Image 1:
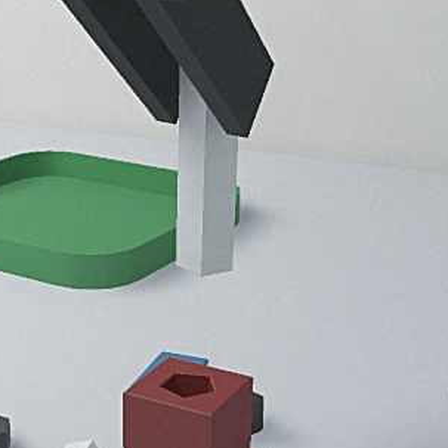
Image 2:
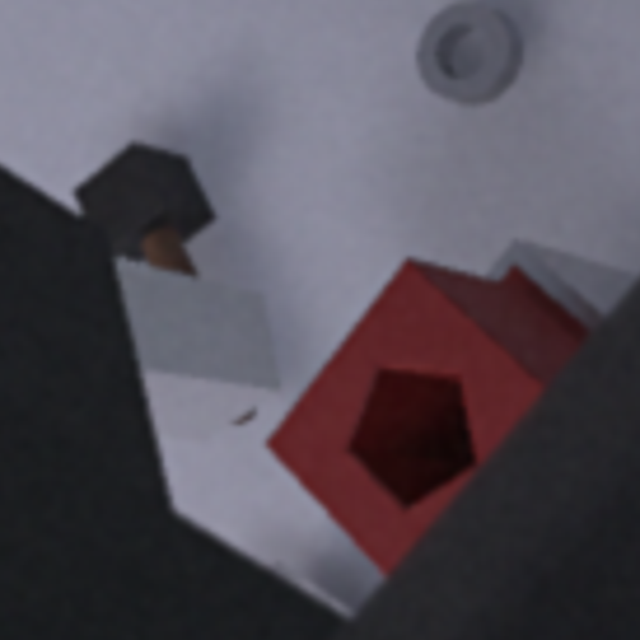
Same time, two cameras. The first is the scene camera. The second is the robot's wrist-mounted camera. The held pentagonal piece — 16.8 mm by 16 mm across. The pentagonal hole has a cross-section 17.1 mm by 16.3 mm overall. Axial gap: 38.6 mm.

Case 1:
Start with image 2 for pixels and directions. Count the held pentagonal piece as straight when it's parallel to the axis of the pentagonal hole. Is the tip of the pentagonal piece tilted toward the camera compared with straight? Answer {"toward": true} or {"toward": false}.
{"toward": false}
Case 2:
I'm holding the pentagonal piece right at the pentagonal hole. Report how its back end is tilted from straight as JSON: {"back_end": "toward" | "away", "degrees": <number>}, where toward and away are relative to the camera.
{"back_end": "toward", "degrees": 6}
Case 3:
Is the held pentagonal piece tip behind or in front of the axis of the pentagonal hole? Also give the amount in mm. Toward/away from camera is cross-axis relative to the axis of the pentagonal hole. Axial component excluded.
2.2 mm behind
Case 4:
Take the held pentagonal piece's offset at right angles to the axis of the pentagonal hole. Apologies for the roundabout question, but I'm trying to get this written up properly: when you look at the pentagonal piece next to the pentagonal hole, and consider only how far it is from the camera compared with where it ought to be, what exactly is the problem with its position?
It's too far from the camera
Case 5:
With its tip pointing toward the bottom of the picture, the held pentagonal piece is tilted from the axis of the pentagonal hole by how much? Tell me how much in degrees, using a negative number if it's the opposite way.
0
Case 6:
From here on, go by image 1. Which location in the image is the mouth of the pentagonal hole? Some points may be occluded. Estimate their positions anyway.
x=188, y=384
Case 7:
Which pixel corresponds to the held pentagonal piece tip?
x=205, y=264
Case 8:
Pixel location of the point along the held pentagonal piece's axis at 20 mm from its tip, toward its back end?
x=207, y=202
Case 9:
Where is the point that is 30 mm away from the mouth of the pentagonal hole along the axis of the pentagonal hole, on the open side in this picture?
x=190, y=294
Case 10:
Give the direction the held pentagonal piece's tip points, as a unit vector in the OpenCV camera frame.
[0.00, 0.89, 0.46]
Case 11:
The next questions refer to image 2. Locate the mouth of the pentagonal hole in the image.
x=411, y=431
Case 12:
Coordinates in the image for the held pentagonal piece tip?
x=214, y=357
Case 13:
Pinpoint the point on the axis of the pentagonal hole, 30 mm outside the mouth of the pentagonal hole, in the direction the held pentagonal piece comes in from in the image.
x=270, y=411
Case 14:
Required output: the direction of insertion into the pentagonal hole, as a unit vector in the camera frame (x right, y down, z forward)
[0.68, 0.18, 0.71]
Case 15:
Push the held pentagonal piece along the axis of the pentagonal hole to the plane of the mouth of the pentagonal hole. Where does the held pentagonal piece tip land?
x=400, y=389
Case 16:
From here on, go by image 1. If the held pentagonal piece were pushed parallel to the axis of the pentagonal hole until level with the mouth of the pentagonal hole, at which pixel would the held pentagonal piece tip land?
x=203, y=380
